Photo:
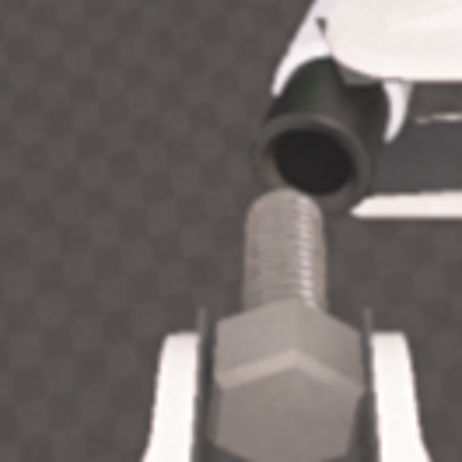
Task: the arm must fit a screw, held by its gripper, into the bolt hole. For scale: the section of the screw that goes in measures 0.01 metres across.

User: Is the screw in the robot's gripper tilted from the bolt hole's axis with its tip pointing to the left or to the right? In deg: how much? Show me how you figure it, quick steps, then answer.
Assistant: Tip at (284, 219)
30 mm back along its center line: (285, 413)
If it were straight, that would be at (207, 403)
The difference has a component of 76.1 px to the right
At about 9.79 px/mm, that's 76.1 / 9.79 = 7.8 mm
Its rear end leans asin(7.8 / 30) = 15° that way, so its tip points to the left
=> 15° left
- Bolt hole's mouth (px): (309, 169)
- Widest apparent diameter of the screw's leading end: 72 px
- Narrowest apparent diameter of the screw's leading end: 57 px
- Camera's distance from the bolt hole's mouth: 13.5 cm
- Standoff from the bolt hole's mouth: 9.4 mm
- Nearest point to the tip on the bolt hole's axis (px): (292, 211)
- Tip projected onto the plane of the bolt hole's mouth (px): (302, 176)
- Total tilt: 16°
